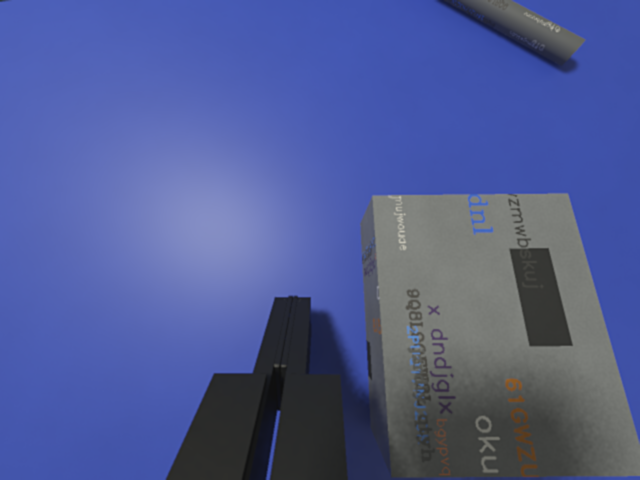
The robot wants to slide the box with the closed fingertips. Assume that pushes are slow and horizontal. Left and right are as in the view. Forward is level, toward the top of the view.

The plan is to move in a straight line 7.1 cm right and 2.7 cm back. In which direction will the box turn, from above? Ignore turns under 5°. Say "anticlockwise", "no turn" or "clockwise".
anticlockwise

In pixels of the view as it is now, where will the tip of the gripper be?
[445, 374]

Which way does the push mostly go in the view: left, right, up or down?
right
